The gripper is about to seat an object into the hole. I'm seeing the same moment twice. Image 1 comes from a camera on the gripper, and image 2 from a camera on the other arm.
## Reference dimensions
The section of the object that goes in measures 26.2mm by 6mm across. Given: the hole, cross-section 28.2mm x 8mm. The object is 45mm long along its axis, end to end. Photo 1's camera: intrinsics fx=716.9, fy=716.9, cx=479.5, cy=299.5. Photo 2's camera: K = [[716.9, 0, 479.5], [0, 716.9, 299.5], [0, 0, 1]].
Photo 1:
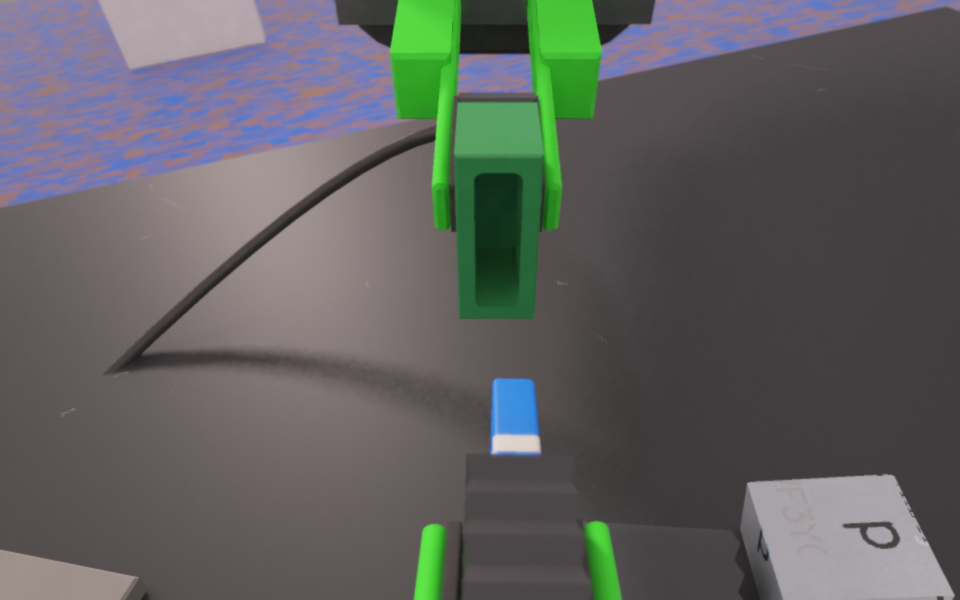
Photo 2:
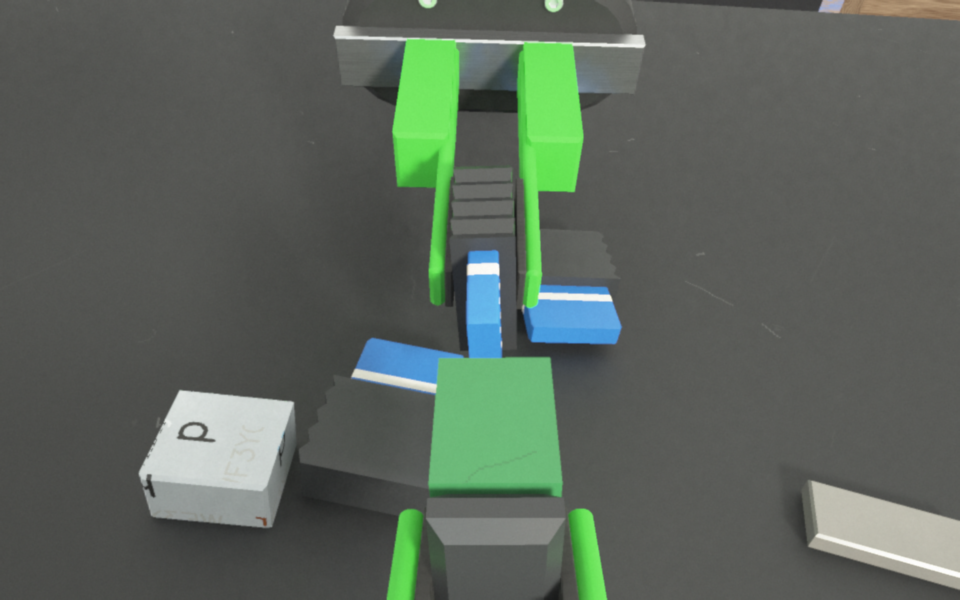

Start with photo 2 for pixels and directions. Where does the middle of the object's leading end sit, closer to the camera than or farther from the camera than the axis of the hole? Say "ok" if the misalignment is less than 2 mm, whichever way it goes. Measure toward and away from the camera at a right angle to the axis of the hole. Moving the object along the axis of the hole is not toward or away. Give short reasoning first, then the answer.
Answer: Photo 2: leading end at [485, 368], hole at [495, 444]
Photo 1: leading end at [509, 442], hole at [497, 245]
Let g be the gap along the axis, d the offset away from photo 2's camera, and s the offset to the right in photo 2
s ≈ -1.5 mm
In photo 2 it looks 14.1 mm out along the axis: 0.76 g - 0.65 d - 0.01 s = 14.1
In photo 1 it looks 30.1 mm out along the axis: 0.58 g + 0.82 d - 0.01 s = 30.1
Solving: g = 31.1 mm, d = 14.7 mm
So: Farther
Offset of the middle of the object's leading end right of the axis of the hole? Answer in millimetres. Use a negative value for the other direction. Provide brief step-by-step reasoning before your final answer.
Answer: Leading end at [485, 368], hole at [495, 444]
Gap along the axis ≈ 31.1 mm
Pushed straight in, it lands at [484, 507]
Its miss has a component of 10.3 px left
Scale that way ≈ 6.7 px/mm
Offset = 10.3 / 6.7 = 1.5 mm
So: -1.5
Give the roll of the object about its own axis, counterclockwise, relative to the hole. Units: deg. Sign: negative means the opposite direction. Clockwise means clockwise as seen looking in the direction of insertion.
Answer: -1
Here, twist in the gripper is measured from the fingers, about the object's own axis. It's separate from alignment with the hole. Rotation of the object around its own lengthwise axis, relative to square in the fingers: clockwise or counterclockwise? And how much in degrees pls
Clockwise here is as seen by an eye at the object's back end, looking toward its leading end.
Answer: 4° clockwise
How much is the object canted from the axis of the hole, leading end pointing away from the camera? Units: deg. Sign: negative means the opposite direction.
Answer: 7
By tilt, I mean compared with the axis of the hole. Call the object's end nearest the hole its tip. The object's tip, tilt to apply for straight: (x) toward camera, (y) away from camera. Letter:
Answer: x
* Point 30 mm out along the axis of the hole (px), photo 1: [499, 368]
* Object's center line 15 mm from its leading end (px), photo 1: [512, 521]
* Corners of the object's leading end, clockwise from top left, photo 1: [493, 378], [533, 379], [523, 498], [488, 498]
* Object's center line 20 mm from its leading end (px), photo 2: [485, 294]
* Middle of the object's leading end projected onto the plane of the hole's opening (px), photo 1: [505, 310]
